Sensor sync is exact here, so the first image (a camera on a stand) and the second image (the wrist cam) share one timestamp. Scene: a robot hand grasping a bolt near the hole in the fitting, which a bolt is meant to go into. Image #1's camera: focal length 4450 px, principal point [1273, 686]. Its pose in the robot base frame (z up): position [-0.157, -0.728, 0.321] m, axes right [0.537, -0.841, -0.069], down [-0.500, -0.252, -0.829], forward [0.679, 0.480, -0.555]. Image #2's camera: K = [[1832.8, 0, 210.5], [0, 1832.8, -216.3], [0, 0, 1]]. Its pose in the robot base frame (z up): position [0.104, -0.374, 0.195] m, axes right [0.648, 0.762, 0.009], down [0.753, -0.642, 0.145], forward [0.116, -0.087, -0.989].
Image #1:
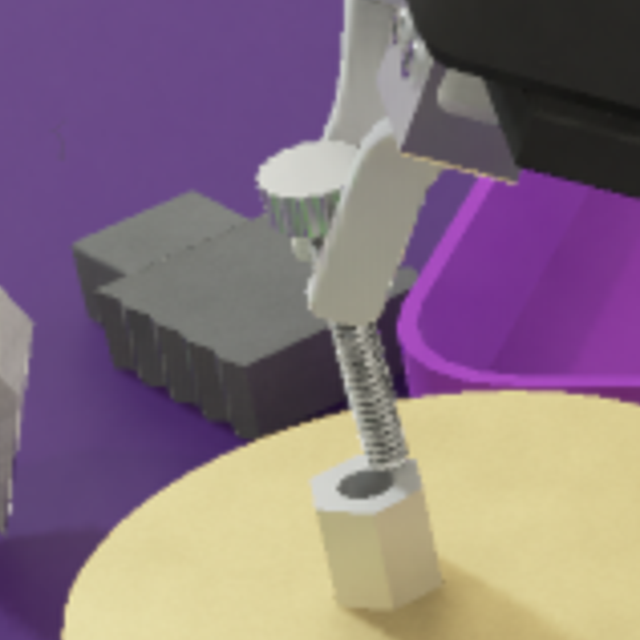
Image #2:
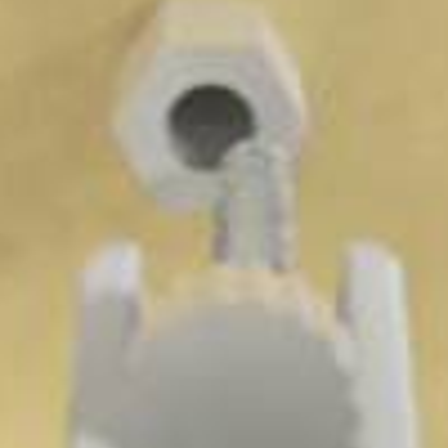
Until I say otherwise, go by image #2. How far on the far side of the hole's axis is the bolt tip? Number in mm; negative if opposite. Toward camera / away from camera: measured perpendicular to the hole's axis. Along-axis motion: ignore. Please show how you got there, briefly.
Image #2: tip at [255, 173], hole at [210, 128]
Image #1: tip at [387, 458], hole at [366, 483]
Let g be the gap along the axis, d the offset away from image #2's camera, and s the offset to the right in image #2
s ≈ 2.9 mm
In image #2 it looks 3.2 mm out along the axis: 0.33 g + 0.95 d - 0.03 s = 3.2
In image #1 it looks 2.3 mm out along the axis: 0.87 g + 0.04 d + 0.49 s = 2.3
Solving: g = 0.9 mm, d = 3.2 mm
=> 3.2

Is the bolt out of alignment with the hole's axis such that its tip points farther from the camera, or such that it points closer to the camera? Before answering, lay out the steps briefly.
If it were straight, the bolt would be seen about 20° from end-on
It's seen about 18° from end-on
Its rear end leans 20 - 18 = 2° closer to the camera, so its tip points farther from the camera
=> Farther

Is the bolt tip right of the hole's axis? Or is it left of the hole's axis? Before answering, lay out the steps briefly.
Tip at [255, 173], hole at [210, 128]
Gap along the axis ≈ 0.8 mm
Pushed straight in, it lands at [255, 168]
Its miss has a component of 42.3 px right
Scale that way ≈ 14.35 px/mm
Offset = 42.3 / 14.35 = 2.9 mm
=> Right
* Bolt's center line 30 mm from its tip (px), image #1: [328, 231]
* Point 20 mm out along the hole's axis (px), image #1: [332, 327]
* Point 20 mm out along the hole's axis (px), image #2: [213, 240]
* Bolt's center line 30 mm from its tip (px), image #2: [243, 350]
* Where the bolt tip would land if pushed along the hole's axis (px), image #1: [389, 465]
